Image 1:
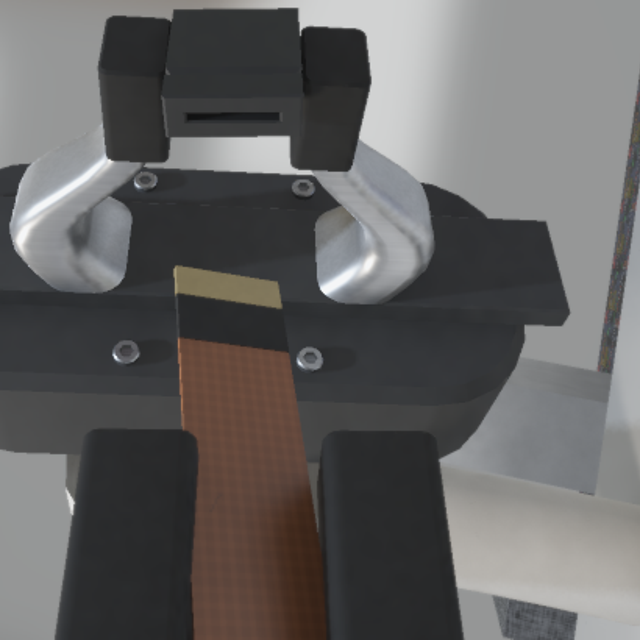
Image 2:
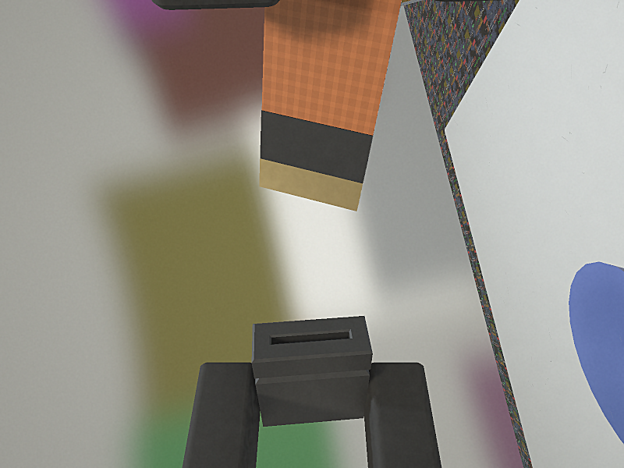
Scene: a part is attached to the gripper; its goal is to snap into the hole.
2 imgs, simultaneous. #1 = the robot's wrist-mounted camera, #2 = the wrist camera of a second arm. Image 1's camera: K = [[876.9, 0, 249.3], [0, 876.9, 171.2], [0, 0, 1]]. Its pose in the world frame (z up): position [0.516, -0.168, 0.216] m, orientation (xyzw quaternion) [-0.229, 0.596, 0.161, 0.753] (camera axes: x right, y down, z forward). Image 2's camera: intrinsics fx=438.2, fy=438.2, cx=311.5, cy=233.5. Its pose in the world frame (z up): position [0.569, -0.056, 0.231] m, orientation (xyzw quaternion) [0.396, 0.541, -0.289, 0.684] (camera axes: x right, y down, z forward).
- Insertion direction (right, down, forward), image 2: [0.01, 0.75, 0.66]
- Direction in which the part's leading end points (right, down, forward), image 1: [-0.10, -0.67, 0.74]
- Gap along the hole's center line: 29 mm
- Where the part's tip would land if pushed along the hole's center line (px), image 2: [310, 337]
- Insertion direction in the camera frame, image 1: [0.01, -0.67, 0.74]
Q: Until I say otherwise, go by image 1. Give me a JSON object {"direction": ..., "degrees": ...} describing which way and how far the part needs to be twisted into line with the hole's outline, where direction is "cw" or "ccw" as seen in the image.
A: {"direction": "ccw", "degrees": 21}
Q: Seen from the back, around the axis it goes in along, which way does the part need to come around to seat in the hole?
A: Counterclockwise
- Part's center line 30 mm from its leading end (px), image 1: [253, 527]
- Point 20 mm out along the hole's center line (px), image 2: [308, 248]
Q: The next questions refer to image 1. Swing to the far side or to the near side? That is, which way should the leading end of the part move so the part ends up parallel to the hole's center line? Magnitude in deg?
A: 0°
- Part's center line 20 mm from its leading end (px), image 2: [328, 22]
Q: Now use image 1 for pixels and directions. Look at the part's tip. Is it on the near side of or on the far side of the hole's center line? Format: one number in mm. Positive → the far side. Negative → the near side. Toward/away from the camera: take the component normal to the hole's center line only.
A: 0
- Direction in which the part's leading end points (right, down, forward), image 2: [-0.10, 0.76, 0.65]
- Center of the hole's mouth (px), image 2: [310, 336]
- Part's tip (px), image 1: [226, 275]
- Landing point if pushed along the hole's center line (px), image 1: [233, 118]
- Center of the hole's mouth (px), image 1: [233, 117]
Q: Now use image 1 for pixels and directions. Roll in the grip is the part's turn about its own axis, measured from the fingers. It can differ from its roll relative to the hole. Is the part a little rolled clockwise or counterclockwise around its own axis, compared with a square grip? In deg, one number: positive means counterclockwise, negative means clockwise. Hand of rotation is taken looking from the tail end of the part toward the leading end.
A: -20
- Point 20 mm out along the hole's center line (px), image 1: [228, 220]
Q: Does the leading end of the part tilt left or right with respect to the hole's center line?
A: Left
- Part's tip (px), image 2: [307, 197]
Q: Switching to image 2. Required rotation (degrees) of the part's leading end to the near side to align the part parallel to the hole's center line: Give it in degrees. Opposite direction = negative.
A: 0
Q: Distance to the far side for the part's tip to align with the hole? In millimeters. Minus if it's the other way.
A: 0
